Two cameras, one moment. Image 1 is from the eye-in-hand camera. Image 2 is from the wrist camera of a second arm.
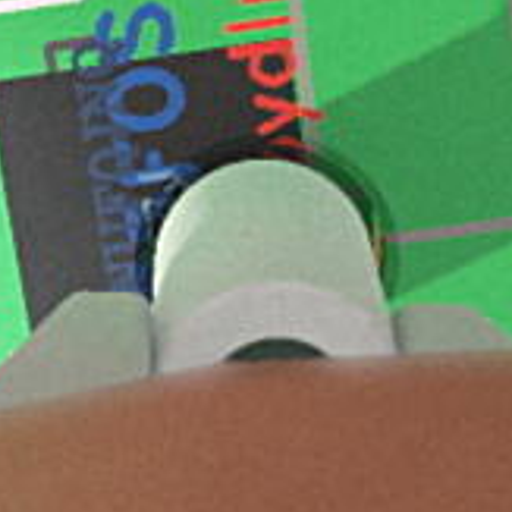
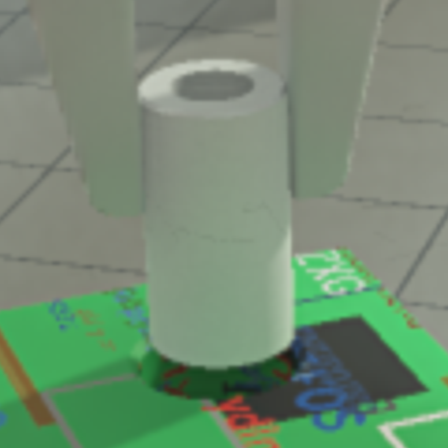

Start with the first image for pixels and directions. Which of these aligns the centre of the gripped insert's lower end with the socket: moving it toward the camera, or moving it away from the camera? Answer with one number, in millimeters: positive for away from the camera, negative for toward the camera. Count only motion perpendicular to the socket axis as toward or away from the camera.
0.9
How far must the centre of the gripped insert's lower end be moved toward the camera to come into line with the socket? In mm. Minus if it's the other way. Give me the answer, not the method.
-0.9
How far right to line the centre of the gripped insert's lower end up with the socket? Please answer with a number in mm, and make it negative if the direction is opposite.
0.3
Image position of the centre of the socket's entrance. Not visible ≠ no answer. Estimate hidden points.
(266, 262)
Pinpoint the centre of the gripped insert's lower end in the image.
(263, 264)
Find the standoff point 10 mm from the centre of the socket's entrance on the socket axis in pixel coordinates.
(272, 311)
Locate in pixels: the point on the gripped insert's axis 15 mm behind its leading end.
(270, 341)
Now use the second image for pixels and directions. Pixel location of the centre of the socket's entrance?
(217, 357)
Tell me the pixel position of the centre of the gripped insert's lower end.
(221, 333)
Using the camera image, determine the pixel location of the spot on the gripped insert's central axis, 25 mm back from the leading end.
(212, 91)
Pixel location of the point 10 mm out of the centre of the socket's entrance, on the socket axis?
(213, 264)
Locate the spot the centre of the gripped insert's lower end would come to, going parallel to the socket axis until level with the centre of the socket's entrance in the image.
(223, 360)
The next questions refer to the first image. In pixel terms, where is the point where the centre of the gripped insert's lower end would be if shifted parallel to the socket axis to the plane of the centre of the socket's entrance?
(261, 251)
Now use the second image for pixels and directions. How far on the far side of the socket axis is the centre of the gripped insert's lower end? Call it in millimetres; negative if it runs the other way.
-0.7
